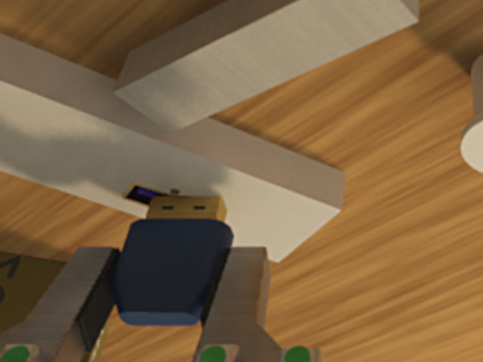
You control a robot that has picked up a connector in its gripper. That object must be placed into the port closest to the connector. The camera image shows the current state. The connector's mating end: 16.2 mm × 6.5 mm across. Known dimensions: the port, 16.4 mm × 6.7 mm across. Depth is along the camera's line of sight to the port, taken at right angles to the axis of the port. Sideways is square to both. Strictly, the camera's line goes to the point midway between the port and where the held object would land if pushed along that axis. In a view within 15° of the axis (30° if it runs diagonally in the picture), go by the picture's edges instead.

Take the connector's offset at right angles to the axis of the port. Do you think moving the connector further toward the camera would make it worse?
Yes

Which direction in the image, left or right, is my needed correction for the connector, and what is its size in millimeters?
Left, 6 mm

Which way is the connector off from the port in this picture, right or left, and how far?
Right, 6 mm

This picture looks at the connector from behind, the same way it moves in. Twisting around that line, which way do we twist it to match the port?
Clockwise.

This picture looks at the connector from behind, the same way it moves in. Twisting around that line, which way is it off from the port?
Counterclockwise.
